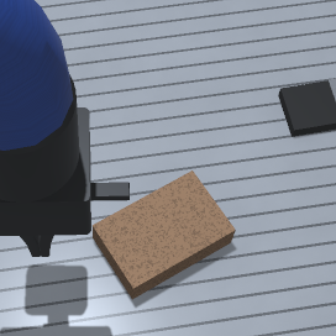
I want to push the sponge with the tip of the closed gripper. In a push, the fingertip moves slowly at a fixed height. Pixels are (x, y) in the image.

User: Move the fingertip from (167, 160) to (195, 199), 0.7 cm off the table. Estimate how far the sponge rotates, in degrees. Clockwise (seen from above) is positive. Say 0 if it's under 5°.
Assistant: 18
